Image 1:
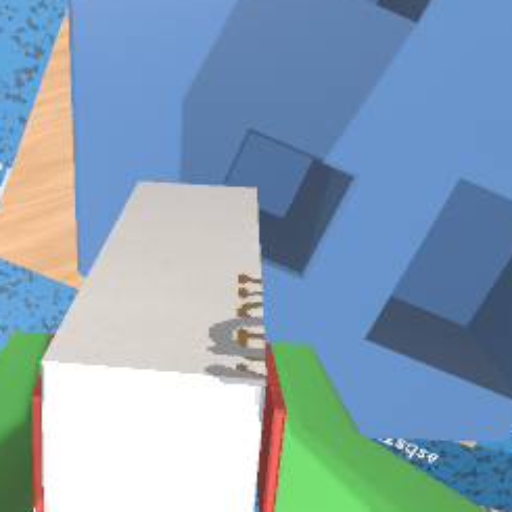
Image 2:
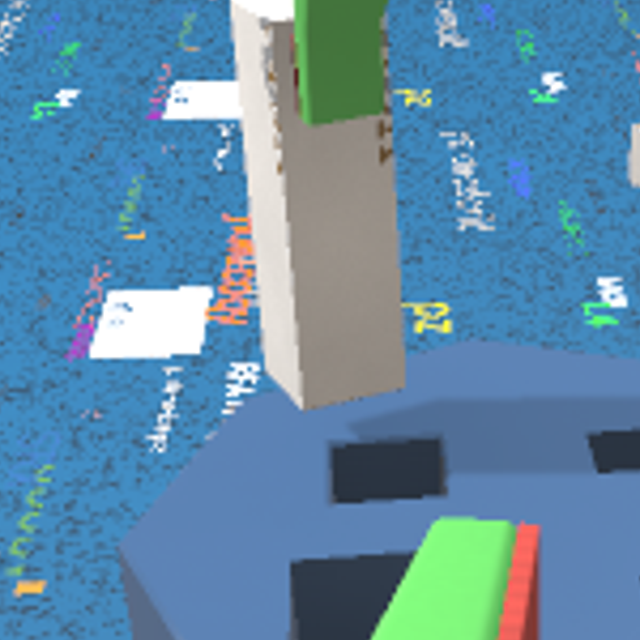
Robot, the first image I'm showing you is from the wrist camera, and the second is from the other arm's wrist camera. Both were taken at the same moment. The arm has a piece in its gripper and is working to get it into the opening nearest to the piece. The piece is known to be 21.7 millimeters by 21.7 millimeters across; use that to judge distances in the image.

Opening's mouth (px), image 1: x=277, y=206
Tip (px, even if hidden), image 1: x=194, y=240
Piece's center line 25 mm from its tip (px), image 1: x=184, y=287
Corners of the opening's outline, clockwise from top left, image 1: x=251, y=133, x=355, y=177, x=302, y=275, x=203, y=234
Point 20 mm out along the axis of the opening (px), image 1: x=288, y=239
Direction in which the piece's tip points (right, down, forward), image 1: [0.14, -0.36, 0.92]
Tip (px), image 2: x=335, y=380
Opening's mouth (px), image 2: x=387, y=467
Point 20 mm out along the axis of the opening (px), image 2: x=381, y=379
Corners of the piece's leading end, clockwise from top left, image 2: x=268, y=371, x=363, y=351, x=403, y=388, x=304, y=411
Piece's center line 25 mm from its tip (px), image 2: x=326, y=263
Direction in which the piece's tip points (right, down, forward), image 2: [0.01, 0.89, 0.45]
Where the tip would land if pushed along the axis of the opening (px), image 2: x=339, y=434
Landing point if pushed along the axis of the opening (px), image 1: x=194, y=219
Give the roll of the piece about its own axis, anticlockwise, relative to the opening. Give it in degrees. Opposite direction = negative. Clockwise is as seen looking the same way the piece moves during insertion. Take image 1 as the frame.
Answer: +21
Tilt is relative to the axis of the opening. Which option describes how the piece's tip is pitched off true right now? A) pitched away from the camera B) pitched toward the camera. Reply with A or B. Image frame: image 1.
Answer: A
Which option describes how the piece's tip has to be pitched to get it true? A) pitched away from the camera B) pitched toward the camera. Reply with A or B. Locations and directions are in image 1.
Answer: B
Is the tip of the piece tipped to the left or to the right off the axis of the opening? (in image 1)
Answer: Right
